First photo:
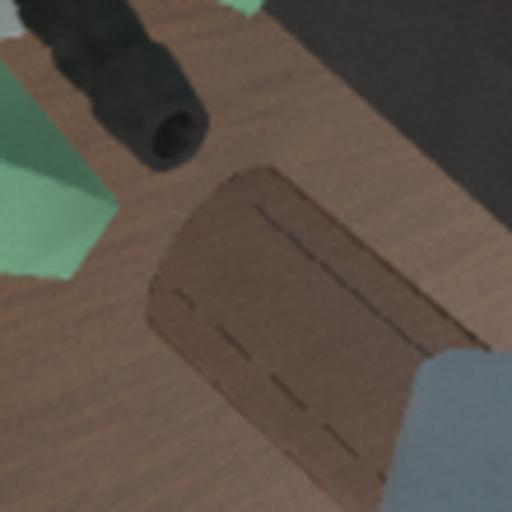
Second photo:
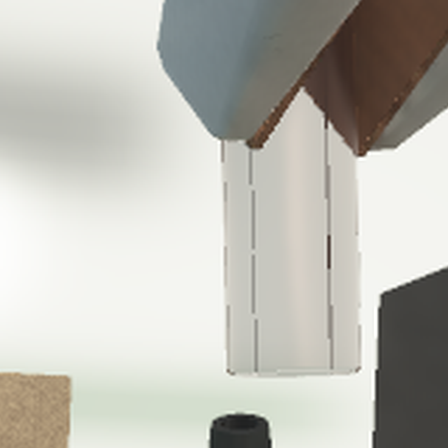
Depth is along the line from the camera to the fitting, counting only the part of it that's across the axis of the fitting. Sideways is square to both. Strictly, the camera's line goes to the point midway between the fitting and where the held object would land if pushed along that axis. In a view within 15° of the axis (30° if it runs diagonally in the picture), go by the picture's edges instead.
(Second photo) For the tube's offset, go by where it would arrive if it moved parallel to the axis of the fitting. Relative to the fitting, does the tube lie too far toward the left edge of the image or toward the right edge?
It lies too far toward the right edge.
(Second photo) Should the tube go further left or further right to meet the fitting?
left
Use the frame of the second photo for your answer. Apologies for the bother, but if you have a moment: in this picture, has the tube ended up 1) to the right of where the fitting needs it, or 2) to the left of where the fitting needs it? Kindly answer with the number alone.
1
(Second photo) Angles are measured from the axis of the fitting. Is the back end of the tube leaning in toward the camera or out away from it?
away
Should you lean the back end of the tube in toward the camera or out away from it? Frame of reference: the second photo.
toward
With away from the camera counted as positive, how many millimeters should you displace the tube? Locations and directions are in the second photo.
-4.9 mm
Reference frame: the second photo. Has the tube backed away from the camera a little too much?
Yes
